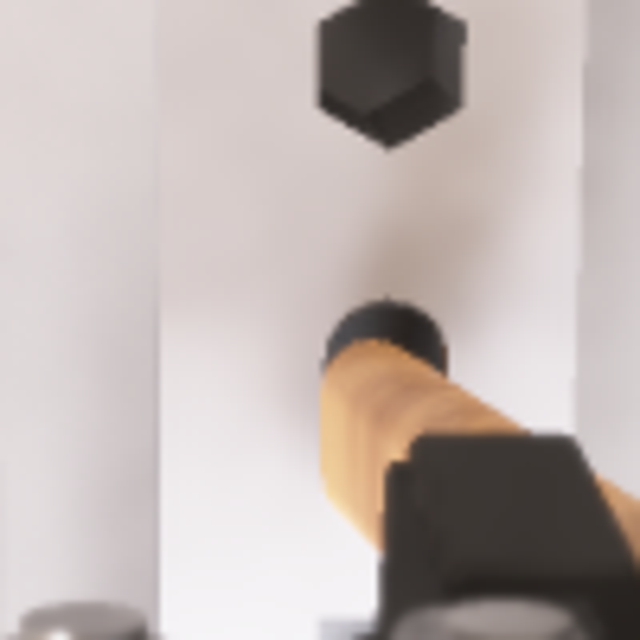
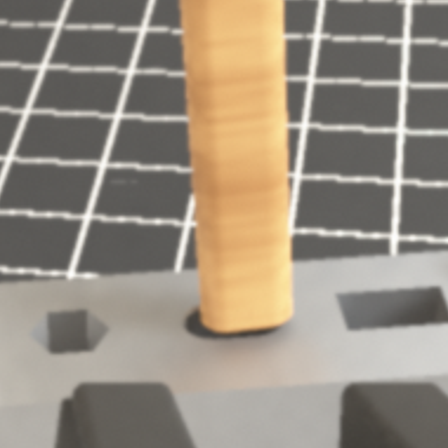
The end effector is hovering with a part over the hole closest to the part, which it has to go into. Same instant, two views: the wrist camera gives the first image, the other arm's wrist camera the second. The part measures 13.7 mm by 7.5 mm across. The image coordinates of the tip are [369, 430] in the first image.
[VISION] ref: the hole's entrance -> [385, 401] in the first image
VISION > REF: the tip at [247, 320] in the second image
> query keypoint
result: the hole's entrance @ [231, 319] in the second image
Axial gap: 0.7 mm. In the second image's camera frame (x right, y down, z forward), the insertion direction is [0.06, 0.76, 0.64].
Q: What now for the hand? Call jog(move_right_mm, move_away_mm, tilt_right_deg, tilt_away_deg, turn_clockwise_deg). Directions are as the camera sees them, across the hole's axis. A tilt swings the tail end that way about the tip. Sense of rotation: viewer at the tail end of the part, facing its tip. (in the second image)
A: jog(-2.3, 0.9, 4, -5, 0)
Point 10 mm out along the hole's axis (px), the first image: [396, 428]
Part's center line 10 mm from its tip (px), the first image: [393, 449]
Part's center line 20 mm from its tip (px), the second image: [241, 203]
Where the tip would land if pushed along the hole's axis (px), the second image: [246, 323]
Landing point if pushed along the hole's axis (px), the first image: [368, 428]

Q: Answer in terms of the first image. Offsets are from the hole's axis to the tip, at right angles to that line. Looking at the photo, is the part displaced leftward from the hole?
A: Yes
